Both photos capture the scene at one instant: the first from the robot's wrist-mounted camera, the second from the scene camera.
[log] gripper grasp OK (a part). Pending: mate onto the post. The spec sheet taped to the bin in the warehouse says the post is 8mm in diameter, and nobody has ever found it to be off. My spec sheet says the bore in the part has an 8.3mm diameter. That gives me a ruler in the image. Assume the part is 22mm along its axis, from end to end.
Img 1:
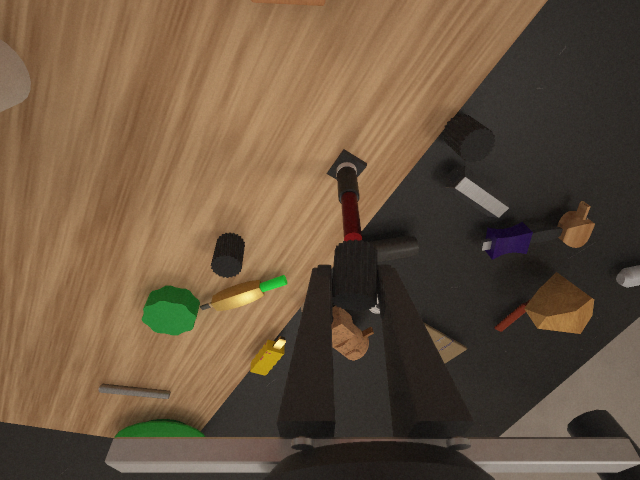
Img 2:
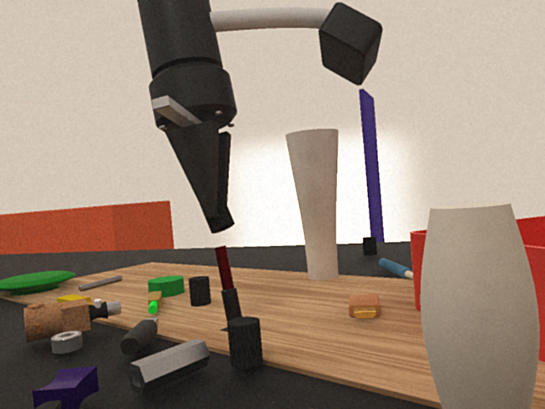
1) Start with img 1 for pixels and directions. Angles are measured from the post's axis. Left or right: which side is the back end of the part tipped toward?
Left

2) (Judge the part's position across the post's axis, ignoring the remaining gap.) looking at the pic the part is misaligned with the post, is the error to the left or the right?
to the right

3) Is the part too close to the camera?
Yes.

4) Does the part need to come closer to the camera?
No.

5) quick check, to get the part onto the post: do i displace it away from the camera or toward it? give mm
away from the camera, 4.7 mm

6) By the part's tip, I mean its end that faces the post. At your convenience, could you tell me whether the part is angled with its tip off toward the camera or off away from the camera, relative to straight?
Toward
